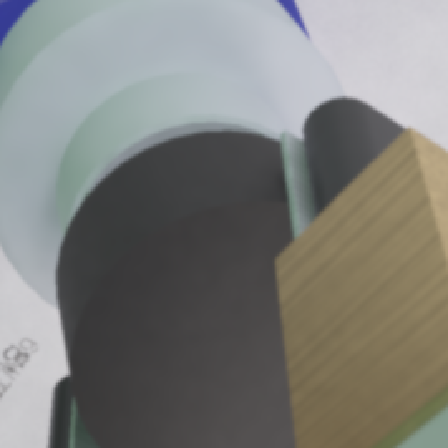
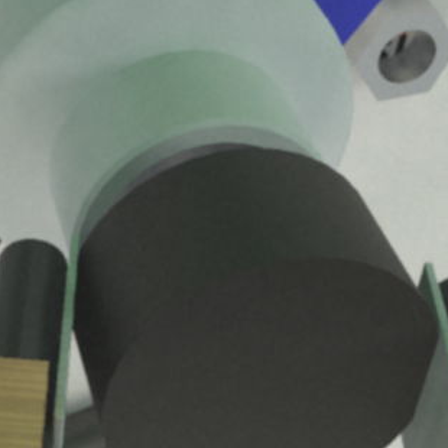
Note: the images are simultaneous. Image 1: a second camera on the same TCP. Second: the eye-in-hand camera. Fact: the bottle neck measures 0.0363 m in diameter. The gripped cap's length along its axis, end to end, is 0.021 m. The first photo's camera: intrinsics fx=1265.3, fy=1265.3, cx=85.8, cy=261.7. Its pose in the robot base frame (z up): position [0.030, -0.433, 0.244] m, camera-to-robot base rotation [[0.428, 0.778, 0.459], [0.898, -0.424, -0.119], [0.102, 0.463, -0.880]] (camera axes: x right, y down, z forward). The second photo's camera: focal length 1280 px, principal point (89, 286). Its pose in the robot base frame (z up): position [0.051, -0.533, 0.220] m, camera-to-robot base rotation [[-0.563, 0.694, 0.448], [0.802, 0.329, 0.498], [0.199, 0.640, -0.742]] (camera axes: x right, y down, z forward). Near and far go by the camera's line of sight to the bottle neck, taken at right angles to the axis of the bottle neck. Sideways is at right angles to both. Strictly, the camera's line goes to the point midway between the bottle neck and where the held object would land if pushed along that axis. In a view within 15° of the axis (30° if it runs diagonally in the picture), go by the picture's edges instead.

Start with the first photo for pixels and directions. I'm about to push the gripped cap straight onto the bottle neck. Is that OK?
Yes. It's lined up and straight, so push it straight on.
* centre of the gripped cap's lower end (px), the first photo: (209, 274)
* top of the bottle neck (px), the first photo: (198, 241)
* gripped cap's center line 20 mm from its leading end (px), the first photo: (241, 354)
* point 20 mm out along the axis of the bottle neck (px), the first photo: (228, 314)
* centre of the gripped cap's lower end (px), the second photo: (222, 279)
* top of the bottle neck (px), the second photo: (206, 236)
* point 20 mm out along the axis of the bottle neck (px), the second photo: (250, 337)
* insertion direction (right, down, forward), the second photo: [-0.20, -0.64, 0.74]
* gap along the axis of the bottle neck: 8.8 mm
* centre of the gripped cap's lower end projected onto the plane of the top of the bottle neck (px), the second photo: (203, 236)
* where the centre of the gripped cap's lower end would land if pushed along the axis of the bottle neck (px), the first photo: (197, 243)
